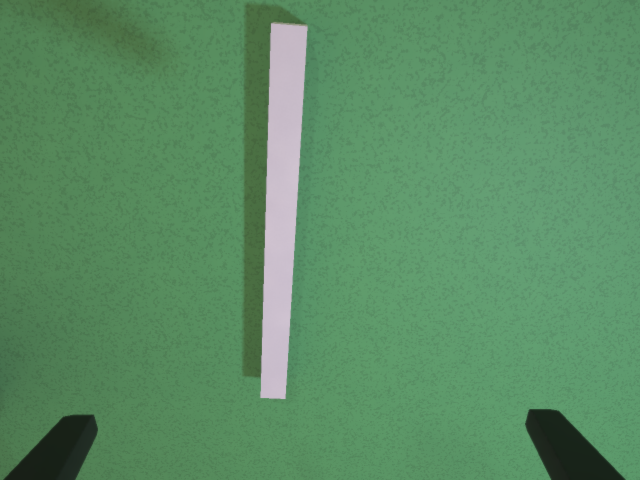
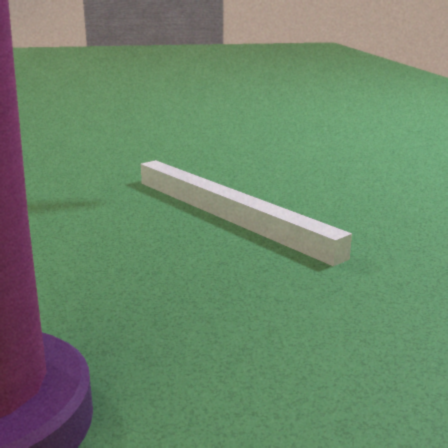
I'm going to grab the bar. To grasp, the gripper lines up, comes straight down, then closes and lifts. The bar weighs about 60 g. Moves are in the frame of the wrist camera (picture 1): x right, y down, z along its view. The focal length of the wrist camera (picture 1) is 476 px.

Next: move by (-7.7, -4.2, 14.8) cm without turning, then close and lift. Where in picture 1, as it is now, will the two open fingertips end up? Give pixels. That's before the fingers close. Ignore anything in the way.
(82, 244) and (274, 243)

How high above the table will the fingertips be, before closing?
1.3 cm

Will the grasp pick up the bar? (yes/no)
no

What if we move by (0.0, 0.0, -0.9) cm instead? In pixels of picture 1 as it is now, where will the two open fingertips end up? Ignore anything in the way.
(78, 436) and (543, 430)

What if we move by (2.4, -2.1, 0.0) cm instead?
(191, 336) and (620, 332)

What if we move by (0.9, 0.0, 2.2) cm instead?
(160, 394) and (524, 389)

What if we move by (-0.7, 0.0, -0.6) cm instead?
(55, 431) and (510, 425)

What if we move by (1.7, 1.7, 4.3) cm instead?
(204, 424) and (521, 420)

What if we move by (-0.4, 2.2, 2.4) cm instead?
(120, 466) and (477, 461)

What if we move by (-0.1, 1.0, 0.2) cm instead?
(95, 458) and (518, 452)
